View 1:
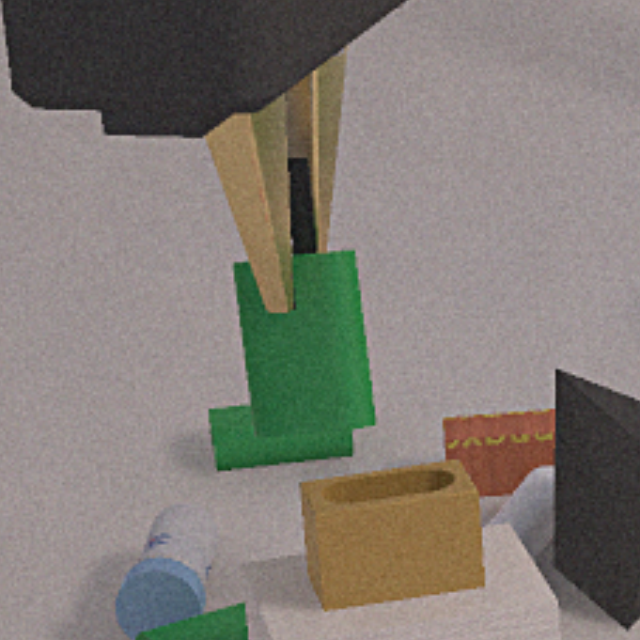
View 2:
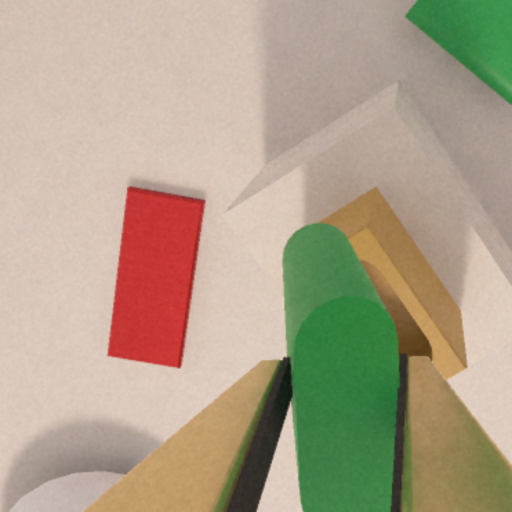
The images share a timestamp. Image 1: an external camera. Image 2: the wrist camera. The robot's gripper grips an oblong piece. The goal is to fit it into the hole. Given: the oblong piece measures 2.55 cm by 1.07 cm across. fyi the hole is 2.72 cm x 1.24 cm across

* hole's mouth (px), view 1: (388, 485)
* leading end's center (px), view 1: (315, 430)
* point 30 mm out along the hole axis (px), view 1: (376, 345)
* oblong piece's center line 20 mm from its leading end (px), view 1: (302, 330)
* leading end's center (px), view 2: (319, 304)
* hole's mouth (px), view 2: (376, 323)
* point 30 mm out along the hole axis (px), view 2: (360, 441)
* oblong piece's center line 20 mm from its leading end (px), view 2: (334, 358)
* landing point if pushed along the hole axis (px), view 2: (332, 264)
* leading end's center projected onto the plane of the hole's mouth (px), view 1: (321, 496)

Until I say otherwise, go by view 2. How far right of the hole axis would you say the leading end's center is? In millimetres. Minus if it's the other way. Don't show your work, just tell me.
-10

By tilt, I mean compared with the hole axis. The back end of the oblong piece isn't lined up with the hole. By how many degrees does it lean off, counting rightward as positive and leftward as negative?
+12°

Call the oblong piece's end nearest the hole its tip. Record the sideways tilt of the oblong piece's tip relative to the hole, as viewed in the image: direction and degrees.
Left, 12°

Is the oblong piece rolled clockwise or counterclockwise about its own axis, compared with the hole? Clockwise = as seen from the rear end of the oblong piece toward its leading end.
clockwise

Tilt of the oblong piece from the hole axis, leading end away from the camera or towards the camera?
away

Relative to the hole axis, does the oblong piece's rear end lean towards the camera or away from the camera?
towards

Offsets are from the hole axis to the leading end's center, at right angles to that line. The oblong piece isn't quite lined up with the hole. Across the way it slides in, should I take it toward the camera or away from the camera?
away

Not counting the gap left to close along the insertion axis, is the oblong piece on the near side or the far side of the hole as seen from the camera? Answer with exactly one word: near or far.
near
